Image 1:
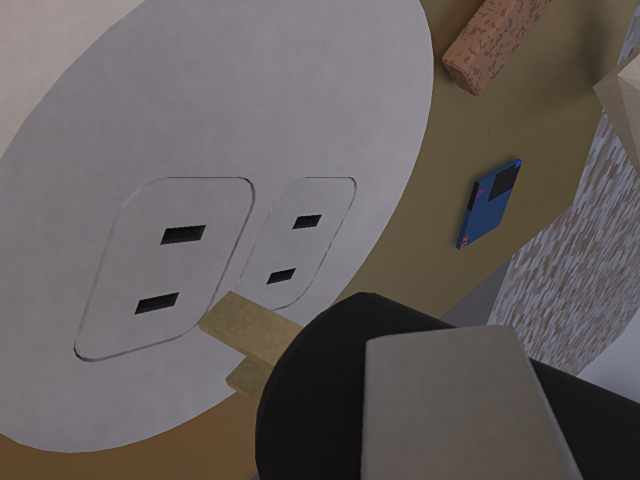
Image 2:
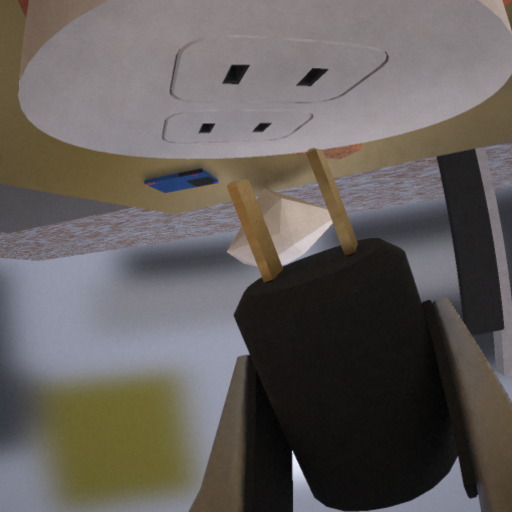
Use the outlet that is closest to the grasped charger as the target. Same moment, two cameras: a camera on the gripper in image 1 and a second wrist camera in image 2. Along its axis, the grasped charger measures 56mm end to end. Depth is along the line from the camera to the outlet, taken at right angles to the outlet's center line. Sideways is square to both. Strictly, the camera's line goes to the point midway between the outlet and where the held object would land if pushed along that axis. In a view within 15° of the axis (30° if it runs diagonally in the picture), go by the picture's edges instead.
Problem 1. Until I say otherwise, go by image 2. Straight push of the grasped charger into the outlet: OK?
No. Swing the grasped charger's back end 16° left and 5° to the near side, pivoting on its tip. Roll it 35° clockwise, as seen from its back end. Shift the grasped charger 1.3 mm right and 0.6 mm to the far side. Then slide it straight in.
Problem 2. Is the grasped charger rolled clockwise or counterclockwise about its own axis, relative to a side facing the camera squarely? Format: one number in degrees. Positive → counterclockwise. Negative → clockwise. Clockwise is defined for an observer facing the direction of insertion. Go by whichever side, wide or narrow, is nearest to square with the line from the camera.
14
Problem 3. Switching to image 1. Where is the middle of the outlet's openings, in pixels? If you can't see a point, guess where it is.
[170, 269]
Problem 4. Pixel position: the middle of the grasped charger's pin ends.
[227, 338]
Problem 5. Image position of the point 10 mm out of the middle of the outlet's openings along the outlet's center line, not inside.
[211, 310]
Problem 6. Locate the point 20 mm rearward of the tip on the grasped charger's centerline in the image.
[342, 403]
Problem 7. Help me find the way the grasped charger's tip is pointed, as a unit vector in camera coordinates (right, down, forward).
[-0.78, -0.30, 0.55]
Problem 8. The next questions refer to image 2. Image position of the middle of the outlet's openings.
[274, 75]
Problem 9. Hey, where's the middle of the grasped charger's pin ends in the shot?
[274, 165]
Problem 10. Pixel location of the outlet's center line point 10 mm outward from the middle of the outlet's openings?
[280, 136]
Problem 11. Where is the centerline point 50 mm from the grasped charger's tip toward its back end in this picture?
[377, 443]
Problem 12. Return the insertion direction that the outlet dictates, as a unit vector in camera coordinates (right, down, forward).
[-0.09, -1.00, 0.04]
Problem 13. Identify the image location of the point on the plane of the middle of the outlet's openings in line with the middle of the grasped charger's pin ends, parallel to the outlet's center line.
[266, 75]
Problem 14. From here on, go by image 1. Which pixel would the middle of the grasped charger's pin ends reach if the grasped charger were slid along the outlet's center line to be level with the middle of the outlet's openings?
[166, 277]
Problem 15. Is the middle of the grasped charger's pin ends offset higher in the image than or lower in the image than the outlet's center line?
Lower
